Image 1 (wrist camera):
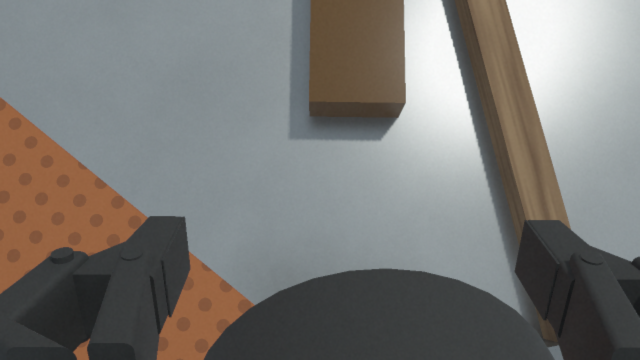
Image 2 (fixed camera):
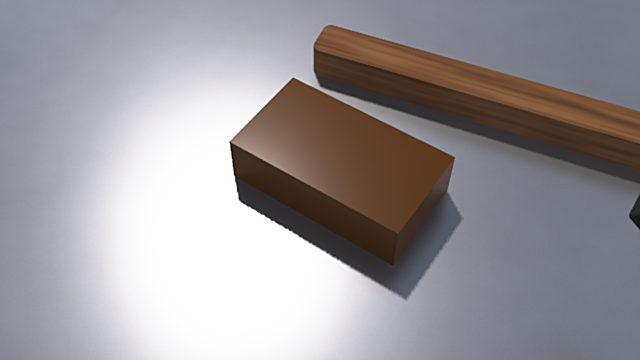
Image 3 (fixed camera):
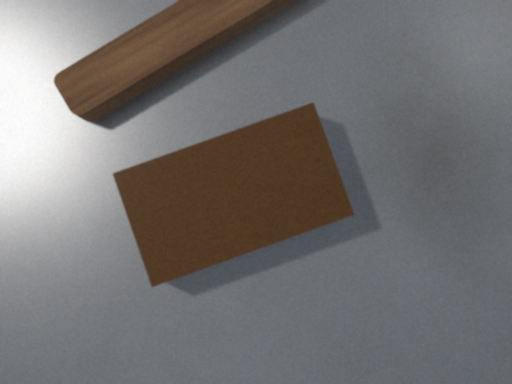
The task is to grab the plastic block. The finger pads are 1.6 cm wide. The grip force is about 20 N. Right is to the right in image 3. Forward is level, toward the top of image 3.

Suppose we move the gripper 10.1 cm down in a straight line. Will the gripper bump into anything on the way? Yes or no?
No
